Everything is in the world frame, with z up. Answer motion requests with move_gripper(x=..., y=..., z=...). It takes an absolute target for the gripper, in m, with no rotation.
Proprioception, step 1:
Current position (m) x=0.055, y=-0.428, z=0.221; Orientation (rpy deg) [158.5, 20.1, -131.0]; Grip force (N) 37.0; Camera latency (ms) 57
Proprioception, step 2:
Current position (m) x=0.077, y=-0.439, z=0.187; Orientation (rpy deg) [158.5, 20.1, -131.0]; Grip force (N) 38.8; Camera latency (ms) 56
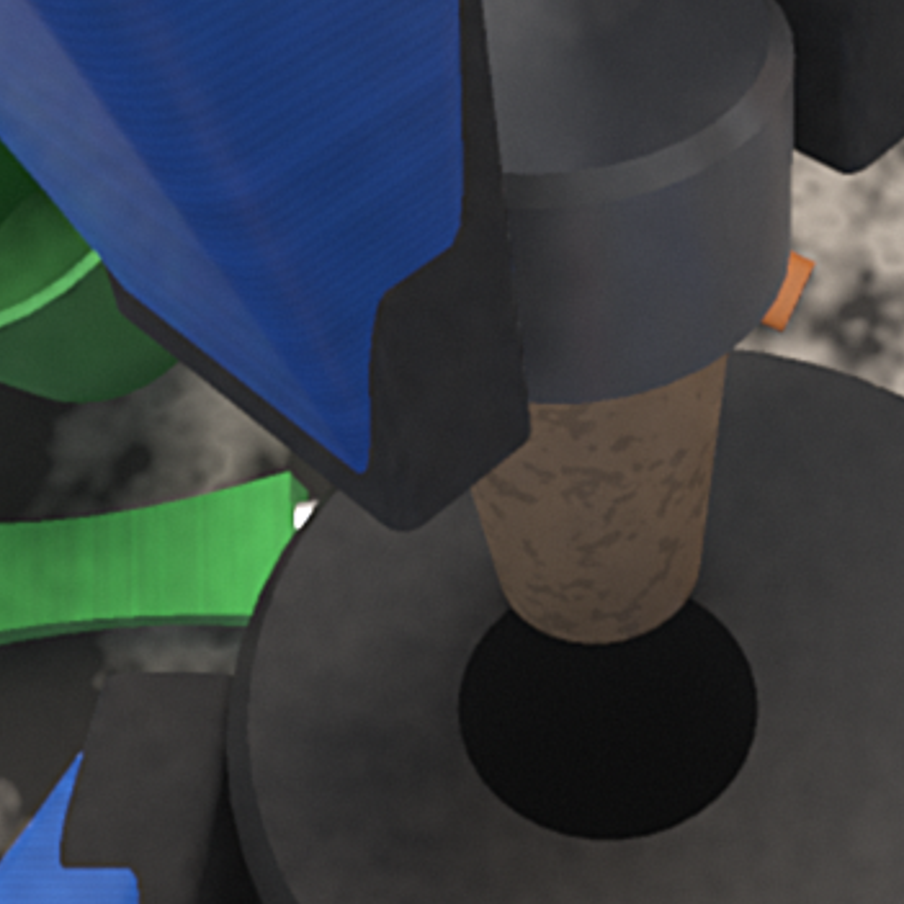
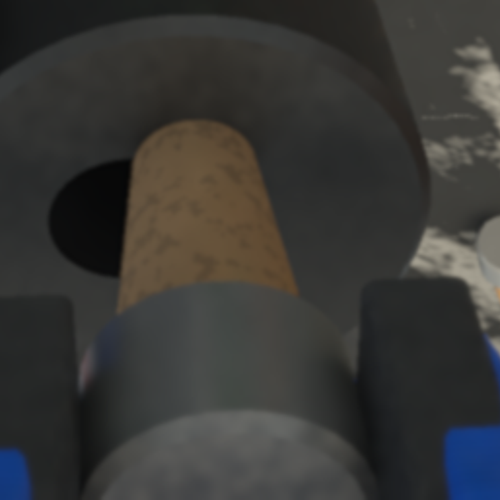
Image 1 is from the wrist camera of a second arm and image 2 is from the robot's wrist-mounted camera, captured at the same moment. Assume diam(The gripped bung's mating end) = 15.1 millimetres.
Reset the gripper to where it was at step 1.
move_gripper(x=0.055, y=-0.428, z=0.221)
